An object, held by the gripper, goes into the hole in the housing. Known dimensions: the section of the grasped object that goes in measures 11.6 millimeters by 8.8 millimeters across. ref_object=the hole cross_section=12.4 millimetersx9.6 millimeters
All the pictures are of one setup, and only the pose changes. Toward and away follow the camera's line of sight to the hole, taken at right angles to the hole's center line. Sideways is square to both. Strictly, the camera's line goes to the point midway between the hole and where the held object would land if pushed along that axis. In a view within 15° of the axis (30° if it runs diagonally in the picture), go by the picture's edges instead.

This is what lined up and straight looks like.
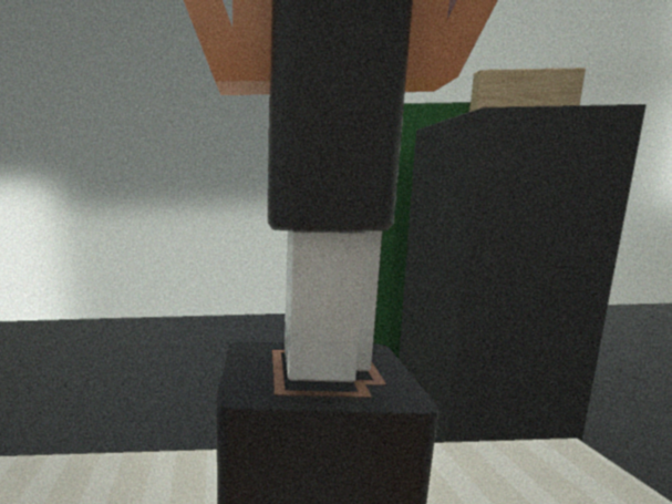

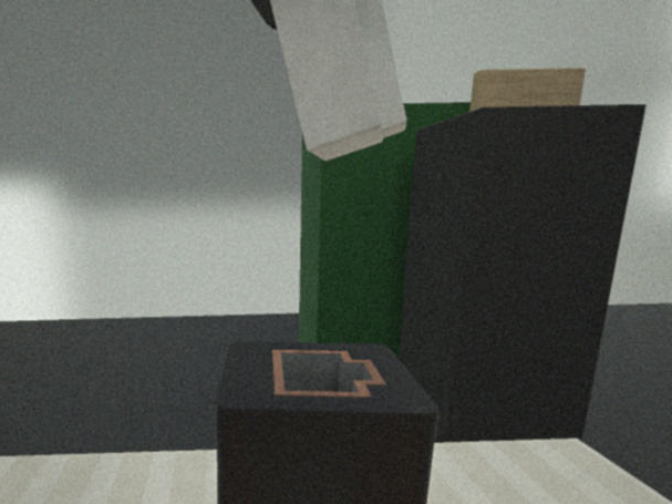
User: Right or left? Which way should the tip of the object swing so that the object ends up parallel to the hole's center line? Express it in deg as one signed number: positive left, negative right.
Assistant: 17
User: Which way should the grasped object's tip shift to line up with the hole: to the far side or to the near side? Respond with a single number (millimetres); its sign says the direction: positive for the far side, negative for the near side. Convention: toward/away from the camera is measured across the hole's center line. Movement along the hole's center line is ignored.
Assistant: -0.5
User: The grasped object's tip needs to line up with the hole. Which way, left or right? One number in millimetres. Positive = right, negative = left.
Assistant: -2.2
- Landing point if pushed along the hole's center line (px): (335, 370)

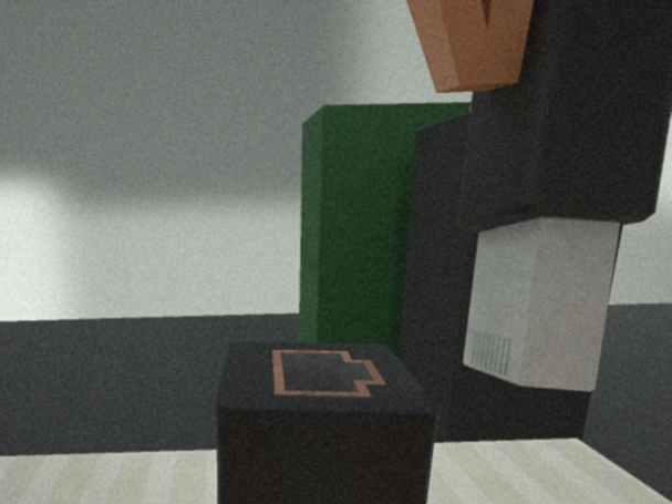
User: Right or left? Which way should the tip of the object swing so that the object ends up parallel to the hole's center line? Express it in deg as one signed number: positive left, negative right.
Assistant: 0
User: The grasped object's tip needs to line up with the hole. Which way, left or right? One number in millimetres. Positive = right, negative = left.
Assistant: -20.3
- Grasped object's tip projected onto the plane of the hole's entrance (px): (518, 389)

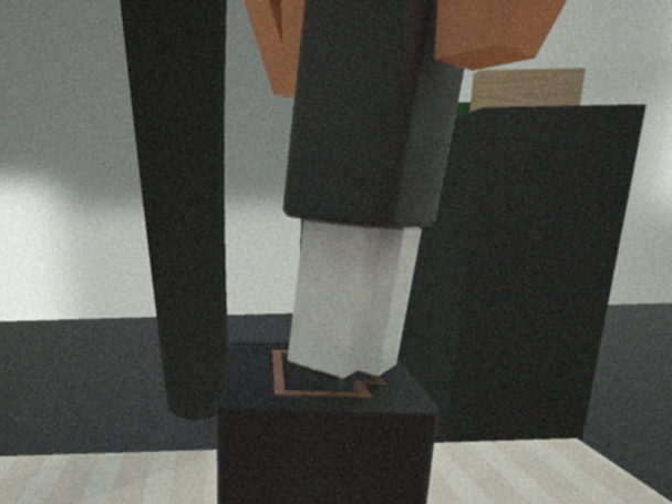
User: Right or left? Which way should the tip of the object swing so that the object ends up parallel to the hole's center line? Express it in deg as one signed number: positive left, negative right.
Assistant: -5
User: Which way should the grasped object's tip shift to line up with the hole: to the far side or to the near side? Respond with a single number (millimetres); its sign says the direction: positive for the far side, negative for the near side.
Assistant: -0.7
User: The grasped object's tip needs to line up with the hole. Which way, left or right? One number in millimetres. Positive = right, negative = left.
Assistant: -2.6
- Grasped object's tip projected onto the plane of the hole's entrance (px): (338, 370)
